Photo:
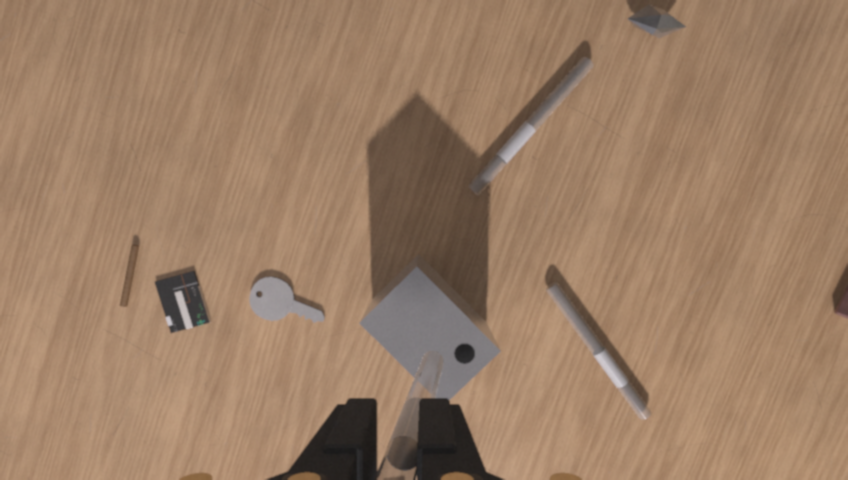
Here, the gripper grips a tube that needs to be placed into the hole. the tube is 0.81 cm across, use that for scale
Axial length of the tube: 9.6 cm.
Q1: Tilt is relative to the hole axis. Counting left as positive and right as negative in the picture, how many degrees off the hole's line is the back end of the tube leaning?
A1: 6°

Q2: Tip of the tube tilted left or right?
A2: Right

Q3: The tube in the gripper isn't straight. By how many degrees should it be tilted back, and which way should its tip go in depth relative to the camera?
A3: 2°, tip toward the camera

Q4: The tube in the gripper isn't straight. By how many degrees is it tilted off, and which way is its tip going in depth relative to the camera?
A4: 2°, tip away from the camera

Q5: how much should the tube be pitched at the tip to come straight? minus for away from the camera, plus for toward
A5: +2°

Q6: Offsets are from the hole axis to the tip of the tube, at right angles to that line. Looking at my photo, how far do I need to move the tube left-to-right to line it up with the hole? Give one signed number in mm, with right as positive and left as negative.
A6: +13 mm

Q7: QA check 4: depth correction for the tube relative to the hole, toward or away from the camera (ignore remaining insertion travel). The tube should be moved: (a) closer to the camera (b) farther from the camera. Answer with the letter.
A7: b
